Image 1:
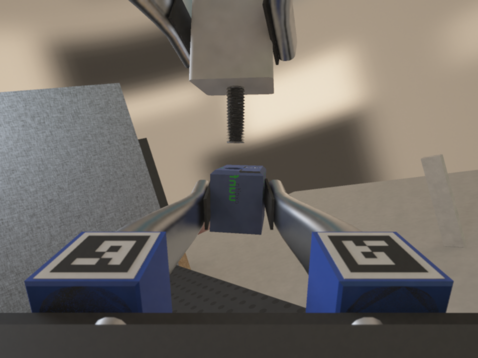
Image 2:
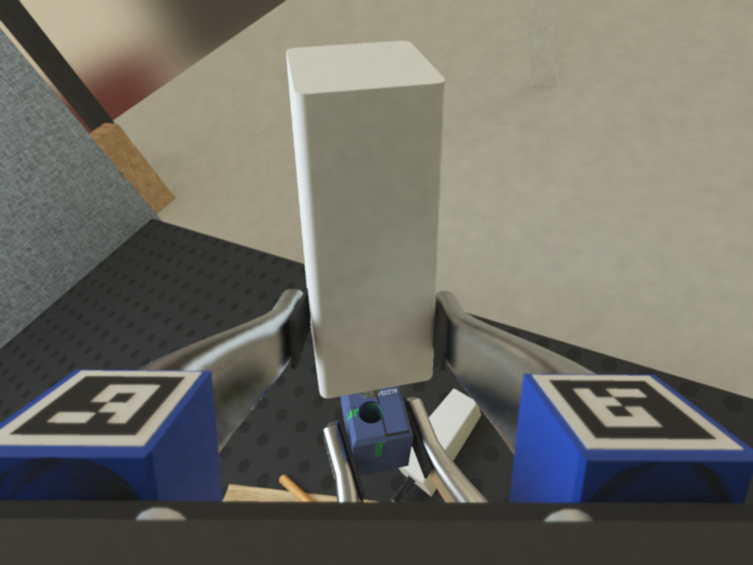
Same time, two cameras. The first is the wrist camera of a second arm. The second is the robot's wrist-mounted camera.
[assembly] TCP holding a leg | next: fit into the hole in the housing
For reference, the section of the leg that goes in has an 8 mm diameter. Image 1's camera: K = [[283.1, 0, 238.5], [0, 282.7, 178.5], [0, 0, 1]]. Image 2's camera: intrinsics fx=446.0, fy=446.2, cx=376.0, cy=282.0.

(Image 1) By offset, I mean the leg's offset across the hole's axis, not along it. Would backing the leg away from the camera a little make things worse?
Yes
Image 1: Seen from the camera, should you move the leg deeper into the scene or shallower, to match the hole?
Shallower
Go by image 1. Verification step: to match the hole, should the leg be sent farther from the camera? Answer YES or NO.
NO
